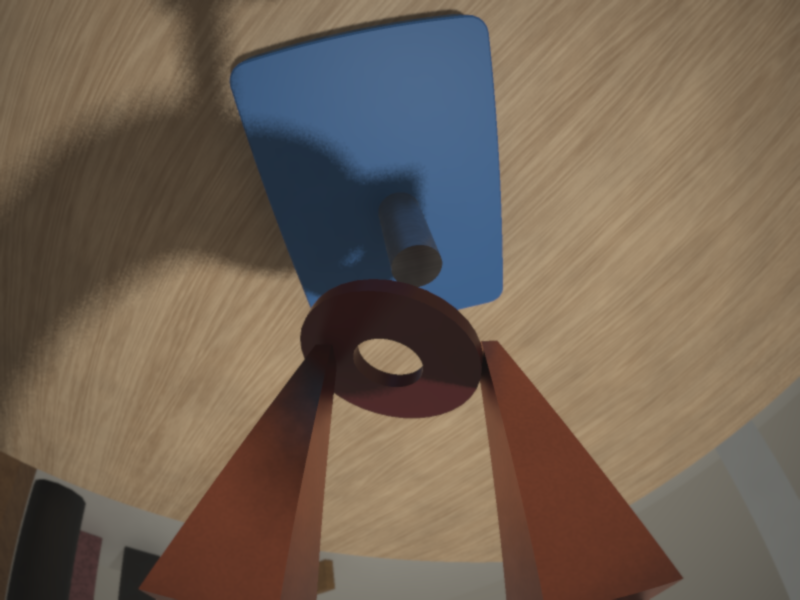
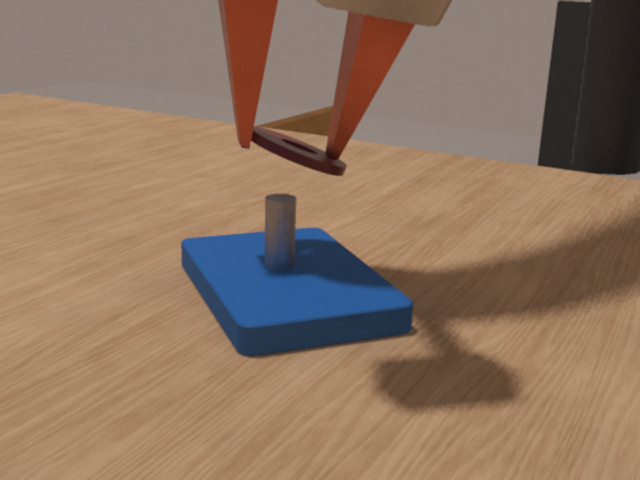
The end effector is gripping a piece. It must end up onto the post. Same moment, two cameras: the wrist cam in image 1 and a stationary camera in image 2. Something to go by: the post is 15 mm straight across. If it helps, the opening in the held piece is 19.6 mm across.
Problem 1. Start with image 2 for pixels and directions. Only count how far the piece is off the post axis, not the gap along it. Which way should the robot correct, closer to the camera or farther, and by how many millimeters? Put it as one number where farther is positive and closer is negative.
-17.8 mm
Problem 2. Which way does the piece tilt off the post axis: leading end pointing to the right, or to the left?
Left
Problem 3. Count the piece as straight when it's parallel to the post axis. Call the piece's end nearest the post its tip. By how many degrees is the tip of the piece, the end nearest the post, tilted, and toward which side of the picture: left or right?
20° to the left
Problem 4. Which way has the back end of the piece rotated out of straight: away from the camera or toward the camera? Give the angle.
Away from the camera, 4°
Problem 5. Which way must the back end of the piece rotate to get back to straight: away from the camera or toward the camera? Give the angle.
Toward the camera, 4°
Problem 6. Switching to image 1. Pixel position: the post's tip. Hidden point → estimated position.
[417, 266]
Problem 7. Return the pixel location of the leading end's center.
[391, 351]
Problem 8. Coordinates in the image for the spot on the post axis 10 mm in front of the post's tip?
[423, 288]
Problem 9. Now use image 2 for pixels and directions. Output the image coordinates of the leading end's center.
[295, 155]
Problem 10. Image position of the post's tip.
[280, 197]
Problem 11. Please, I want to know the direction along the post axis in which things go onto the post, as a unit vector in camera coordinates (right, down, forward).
[-0.04, 0.95, 0.31]
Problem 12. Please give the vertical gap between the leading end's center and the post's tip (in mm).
16.8
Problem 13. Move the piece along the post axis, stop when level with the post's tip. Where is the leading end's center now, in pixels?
[294, 188]
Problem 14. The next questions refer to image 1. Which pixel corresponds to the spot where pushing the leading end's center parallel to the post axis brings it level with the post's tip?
[384, 312]
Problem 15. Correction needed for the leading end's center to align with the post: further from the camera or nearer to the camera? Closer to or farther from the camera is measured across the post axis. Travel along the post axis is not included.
Nearer
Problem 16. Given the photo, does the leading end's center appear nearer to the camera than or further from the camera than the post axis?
Further
